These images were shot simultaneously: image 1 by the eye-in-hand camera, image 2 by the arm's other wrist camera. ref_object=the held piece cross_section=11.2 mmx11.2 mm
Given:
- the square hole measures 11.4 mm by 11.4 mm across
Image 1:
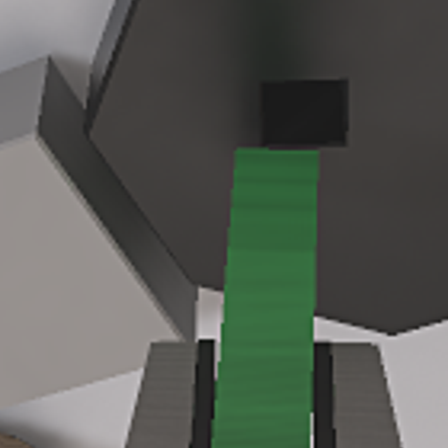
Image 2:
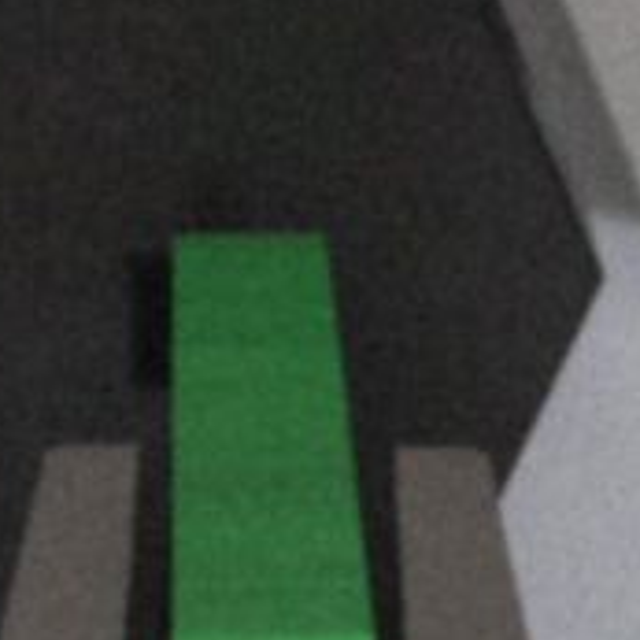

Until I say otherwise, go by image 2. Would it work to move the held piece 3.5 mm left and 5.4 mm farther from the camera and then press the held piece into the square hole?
No. Swing the held piece's back end 2° left, pivoting on its tip. Then make that move, and push it straight in.
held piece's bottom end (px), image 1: (276, 180)
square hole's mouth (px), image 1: (304, 115)
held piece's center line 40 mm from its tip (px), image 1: (264, 403)
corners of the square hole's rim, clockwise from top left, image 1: (261, 84), (345, 81), (344, 144), (264, 147)
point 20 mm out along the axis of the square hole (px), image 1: (306, 214)
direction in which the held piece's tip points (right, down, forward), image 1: [0.06, -0.74, 0.68]
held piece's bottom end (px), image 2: (248, 304)
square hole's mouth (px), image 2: (202, 323)
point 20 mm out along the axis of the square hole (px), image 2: (193, 435)
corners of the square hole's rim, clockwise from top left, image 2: (126, 258), (272, 254), (276, 387), (133, 390)
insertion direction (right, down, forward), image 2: [0.04, -0.43, 0.90]
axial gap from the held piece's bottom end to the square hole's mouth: 7.9 mm
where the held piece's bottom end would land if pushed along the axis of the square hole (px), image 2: (250, 263)
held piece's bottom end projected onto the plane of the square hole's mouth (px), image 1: (276, 142)
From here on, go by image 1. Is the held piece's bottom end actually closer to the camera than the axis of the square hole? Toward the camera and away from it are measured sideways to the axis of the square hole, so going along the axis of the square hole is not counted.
no
